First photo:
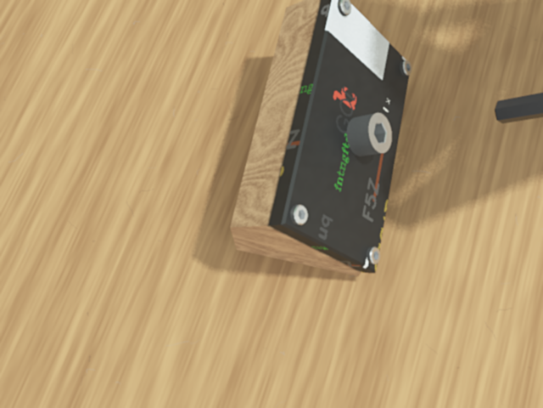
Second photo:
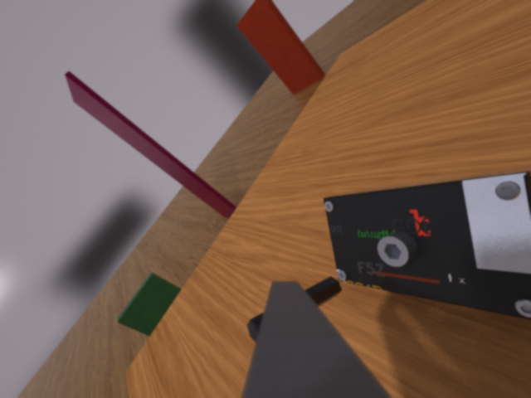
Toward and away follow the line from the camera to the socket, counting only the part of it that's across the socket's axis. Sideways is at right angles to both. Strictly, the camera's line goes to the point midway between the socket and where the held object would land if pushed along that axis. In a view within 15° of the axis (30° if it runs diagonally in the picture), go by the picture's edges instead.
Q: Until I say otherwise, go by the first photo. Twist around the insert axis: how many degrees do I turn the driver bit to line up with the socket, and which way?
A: 18°, counterclockwise
